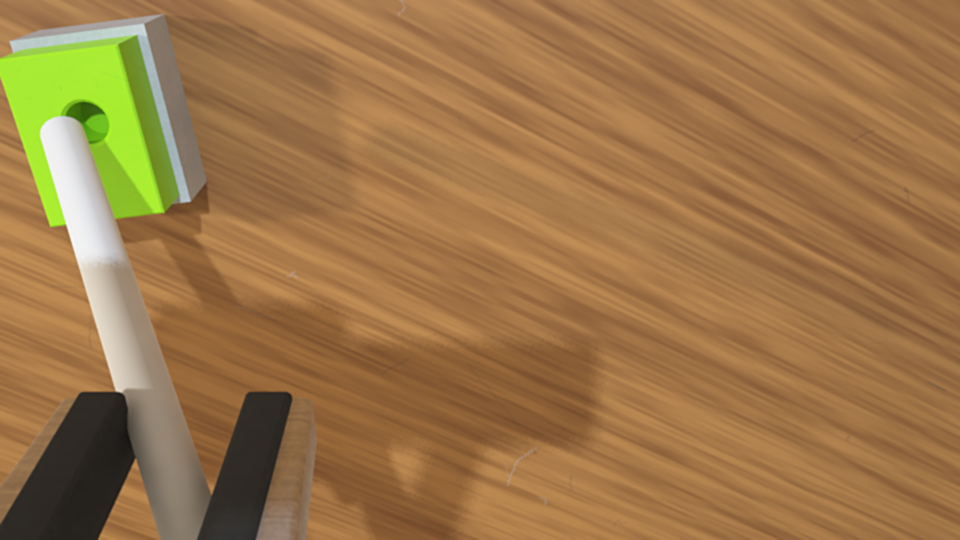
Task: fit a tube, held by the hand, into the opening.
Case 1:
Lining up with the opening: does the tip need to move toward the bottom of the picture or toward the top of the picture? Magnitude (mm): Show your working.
Tip at (62, 133), opening at (85, 123)
Gap along the axis ≈ 12.7 mm
Pushed straight in, it lands at (85, 118)
Its miss has a component of 5.4 px toward the top of the picture
Scale that way ≈ 4.57 px/mm
Offset = 5.4 / 4.57 = 1.2 mm
So: Down, 1.2 mm
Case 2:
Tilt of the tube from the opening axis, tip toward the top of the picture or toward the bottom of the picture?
Up
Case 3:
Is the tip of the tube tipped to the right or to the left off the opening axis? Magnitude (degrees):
Left, 26°
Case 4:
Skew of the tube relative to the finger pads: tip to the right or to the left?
Left
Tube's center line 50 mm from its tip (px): (115, 298)
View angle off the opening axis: 25°
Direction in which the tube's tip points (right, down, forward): [-0.46, -0.66, 0.60]
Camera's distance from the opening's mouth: 21.8 cm
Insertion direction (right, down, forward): [-0.03, -0.40, 0.92]
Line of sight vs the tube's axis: 35°
